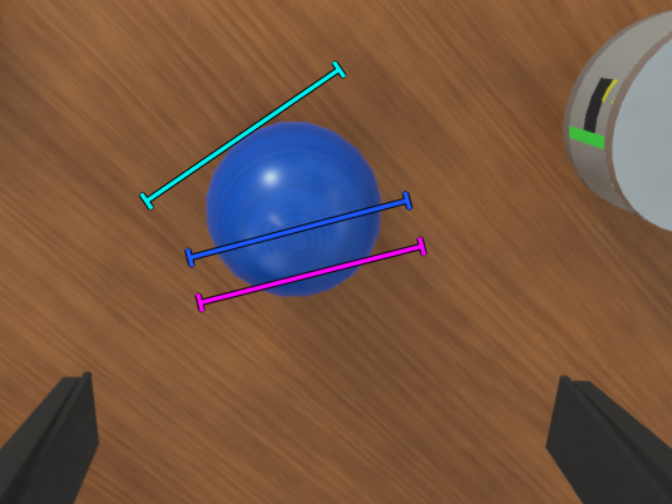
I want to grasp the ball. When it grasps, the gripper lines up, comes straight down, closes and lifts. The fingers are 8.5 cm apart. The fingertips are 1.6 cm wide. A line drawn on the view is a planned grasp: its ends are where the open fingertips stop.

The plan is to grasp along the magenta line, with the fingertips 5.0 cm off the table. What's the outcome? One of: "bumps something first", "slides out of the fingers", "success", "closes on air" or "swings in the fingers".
slides out of the fingers
